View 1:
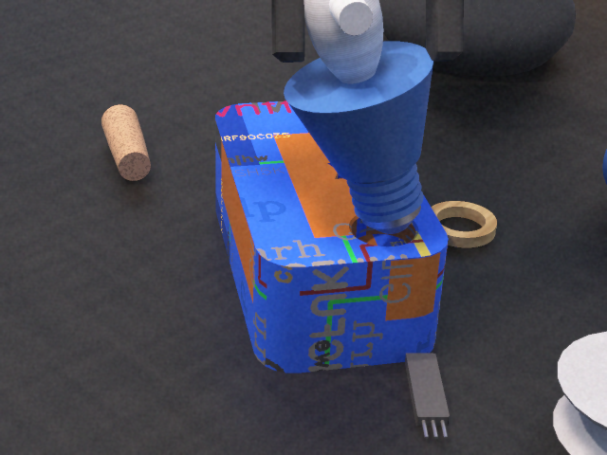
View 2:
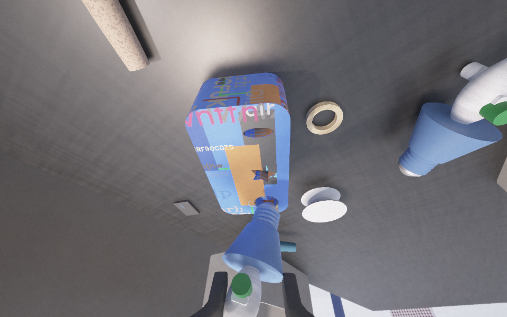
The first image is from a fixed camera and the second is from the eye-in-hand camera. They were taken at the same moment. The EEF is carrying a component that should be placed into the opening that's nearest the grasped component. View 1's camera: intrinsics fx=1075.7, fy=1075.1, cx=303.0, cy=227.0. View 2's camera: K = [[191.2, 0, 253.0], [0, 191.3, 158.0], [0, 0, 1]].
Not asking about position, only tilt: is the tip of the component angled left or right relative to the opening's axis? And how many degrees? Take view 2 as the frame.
right, 16.0 deg
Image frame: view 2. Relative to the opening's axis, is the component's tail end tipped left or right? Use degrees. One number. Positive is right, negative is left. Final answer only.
-16.0
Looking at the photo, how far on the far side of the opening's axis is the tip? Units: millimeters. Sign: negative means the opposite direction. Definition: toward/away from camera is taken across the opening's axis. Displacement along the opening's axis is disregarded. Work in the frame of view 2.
+1.2
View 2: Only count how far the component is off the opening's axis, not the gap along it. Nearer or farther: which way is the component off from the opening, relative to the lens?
Farther
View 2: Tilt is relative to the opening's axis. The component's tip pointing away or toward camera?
away
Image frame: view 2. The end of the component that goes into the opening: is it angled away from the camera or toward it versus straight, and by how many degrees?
Away from the camera, 2.5°
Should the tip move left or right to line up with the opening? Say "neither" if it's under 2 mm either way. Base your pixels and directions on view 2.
left
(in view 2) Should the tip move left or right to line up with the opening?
left
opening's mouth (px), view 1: x=383, y=227
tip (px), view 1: x=394, y=225
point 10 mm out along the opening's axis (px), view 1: x=386, y=197
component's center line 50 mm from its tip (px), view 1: x=355, y=66
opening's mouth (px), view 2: x=266, y=202
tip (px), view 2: x=269, y=205
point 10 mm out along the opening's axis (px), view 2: x=266, y=214
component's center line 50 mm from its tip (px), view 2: x=250, y=273
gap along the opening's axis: 1.3 mm
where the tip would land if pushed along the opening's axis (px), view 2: x=269, y=203
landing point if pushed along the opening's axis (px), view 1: x=393, y=229
